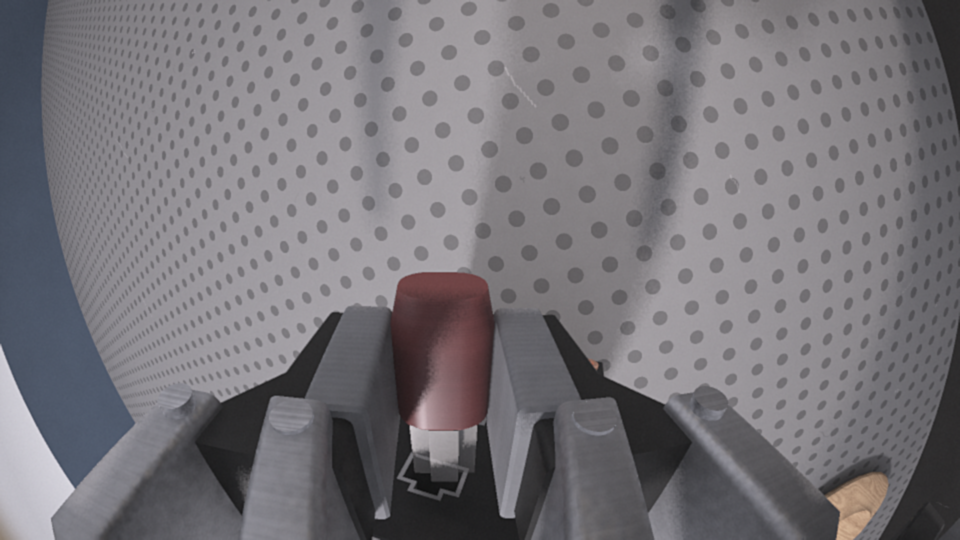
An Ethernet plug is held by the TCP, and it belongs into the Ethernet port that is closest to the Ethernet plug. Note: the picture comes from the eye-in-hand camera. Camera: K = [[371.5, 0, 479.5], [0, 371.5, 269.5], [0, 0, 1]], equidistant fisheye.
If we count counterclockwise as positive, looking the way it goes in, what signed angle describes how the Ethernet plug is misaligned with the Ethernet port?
18°
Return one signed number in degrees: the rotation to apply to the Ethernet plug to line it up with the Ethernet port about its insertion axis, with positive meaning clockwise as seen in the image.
18
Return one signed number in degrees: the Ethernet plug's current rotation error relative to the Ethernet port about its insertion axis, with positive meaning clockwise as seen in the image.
-18
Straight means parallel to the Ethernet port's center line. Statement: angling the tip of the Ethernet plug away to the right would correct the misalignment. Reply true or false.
false
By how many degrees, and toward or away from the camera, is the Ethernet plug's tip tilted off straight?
2 degrees, away from the camera.
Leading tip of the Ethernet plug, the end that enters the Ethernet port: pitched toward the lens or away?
Away
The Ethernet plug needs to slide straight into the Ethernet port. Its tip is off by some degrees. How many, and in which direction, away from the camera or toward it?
2 degrees, away from the camera.
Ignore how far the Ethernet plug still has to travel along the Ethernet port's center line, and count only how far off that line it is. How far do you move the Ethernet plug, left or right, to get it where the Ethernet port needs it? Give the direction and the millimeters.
2.0 mm left
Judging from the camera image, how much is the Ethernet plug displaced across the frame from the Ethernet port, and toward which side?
2.0 mm toward the right
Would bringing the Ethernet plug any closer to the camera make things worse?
Yes
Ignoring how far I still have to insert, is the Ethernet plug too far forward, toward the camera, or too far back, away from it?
It's too far forward.
